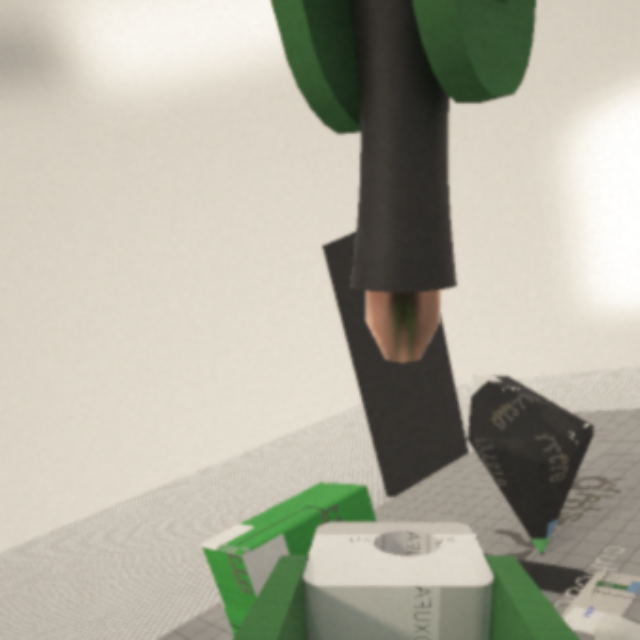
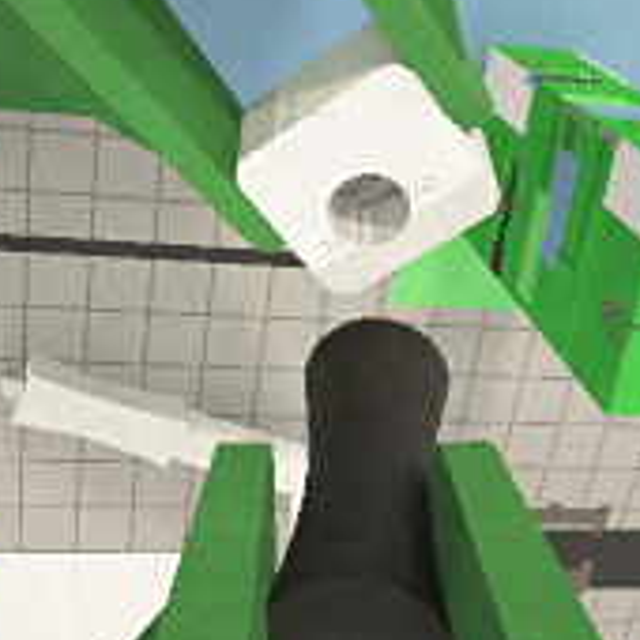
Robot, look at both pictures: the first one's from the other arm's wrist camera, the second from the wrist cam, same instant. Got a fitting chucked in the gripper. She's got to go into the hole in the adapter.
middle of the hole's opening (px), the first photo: (407, 542)
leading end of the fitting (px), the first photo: (403, 357)
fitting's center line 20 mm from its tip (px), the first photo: (403, 202)
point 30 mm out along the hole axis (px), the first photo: (410, 354)
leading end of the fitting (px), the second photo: (380, 336)
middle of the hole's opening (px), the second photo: (368, 210)
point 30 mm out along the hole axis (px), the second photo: (379, 352)
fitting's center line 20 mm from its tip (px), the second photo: (371, 437)
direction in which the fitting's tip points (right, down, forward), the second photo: [0.08, -0.47, 0.88]
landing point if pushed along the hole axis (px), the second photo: (369, 198)
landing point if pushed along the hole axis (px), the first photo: (400, 546)
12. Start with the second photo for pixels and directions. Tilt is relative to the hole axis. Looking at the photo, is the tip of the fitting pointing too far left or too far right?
It's pointing too far right.
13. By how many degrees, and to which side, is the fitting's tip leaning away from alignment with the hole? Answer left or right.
4 degrees, right
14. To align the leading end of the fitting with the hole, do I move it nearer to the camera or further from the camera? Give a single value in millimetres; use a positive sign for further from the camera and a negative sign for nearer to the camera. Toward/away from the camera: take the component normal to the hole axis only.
+2
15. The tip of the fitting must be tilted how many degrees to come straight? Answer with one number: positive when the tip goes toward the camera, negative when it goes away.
+10°
